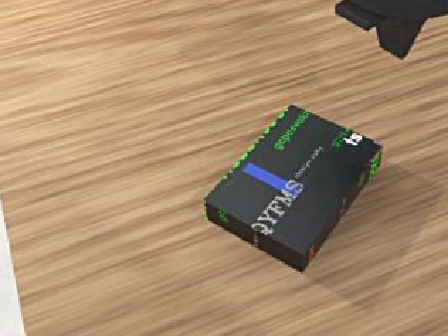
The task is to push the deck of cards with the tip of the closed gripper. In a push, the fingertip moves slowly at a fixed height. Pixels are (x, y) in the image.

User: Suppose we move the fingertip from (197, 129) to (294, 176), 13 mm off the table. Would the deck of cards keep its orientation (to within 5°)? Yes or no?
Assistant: Yes

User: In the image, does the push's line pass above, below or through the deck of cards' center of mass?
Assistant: Through it

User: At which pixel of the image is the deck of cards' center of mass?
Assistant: (296, 181)
